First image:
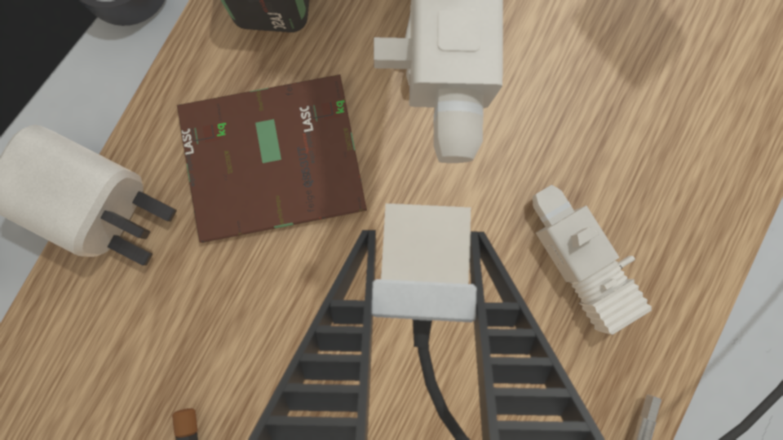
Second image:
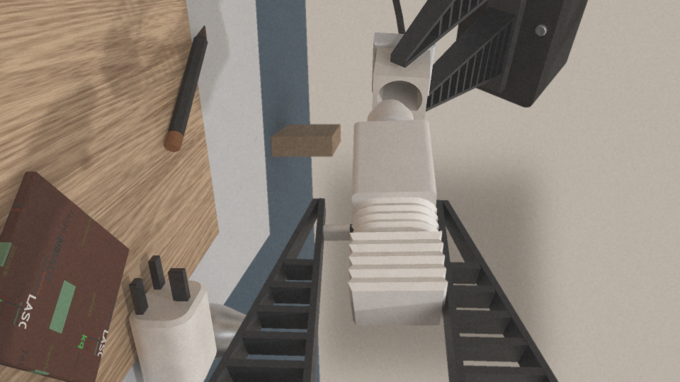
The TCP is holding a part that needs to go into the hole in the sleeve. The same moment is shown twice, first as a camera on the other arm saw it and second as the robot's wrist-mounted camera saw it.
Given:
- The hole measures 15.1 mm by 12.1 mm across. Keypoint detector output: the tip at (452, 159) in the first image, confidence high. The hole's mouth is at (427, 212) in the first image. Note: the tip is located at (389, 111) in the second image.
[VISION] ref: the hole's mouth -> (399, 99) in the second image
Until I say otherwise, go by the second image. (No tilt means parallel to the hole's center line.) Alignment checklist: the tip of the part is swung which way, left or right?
left

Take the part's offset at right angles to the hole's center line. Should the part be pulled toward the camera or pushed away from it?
pushed

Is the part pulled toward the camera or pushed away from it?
pulled

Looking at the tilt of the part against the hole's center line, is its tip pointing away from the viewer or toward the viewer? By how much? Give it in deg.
2° toward

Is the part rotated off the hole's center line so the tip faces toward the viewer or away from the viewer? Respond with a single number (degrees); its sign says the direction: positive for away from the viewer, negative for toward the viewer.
-2

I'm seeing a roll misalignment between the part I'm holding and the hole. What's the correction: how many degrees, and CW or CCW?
3° CW

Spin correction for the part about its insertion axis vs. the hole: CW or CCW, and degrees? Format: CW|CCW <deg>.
CW 3
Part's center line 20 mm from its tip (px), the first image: (453, 76)
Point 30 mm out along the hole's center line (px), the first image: (432, 88)
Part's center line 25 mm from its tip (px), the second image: (392, 171)
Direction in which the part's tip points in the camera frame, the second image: [0.04, -0.76, 0.65]
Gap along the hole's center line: 13.5 mm
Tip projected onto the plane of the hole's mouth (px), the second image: (392, 85)
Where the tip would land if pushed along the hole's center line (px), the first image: (450, 216)
